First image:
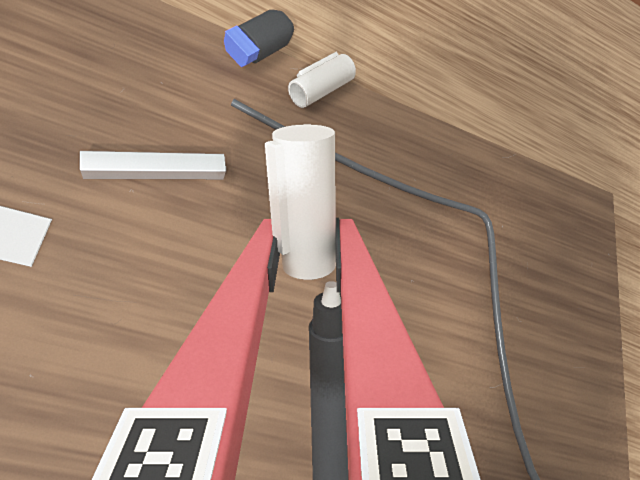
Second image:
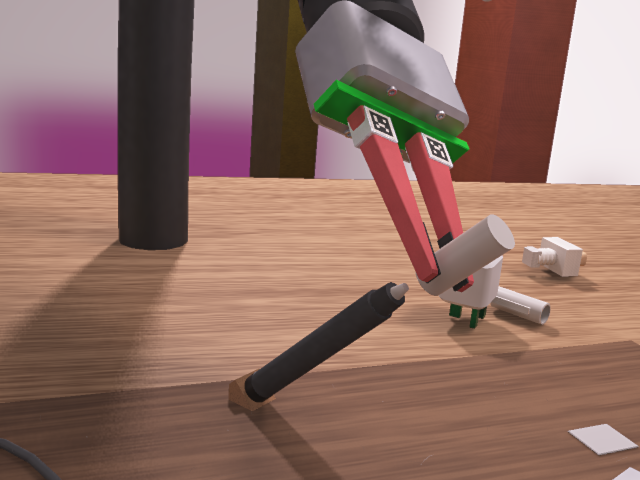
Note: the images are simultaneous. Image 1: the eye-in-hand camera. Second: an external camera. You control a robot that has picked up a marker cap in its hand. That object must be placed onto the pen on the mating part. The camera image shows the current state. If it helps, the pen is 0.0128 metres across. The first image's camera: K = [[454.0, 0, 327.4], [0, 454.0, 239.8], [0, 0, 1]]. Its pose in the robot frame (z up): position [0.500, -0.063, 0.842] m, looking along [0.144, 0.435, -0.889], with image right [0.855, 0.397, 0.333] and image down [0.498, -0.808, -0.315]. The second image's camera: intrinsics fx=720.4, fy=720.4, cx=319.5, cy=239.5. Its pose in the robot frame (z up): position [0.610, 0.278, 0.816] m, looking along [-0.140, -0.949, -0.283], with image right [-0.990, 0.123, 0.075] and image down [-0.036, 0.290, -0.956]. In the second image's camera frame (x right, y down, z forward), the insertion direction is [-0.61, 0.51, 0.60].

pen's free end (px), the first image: [331, 284]
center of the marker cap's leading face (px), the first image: [309, 265]
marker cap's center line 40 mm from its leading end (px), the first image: [303, 137]
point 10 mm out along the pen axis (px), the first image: [331, 257]
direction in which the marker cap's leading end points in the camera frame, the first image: [0.02, 0.88, 0.48]
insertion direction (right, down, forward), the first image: [0.00, 0.88, 0.48]
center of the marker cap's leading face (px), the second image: [428, 279]
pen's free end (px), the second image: [405, 286]
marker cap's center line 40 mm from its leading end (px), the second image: [498, 233]
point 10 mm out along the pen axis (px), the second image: [421, 275]
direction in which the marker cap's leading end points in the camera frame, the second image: [-0.63, 0.51, 0.59]
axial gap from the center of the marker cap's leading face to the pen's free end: 7.7 mm
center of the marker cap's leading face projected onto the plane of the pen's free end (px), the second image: [416, 287]
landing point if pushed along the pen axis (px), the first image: [309, 286]

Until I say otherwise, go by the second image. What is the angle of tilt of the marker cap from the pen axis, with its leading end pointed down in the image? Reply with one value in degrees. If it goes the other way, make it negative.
-0.5

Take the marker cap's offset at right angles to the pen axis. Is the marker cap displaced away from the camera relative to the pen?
Yes

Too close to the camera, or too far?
Too far.

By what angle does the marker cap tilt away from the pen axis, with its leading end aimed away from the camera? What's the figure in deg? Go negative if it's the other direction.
-0.8

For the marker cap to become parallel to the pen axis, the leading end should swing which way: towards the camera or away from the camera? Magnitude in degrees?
away, 0.8 degrees
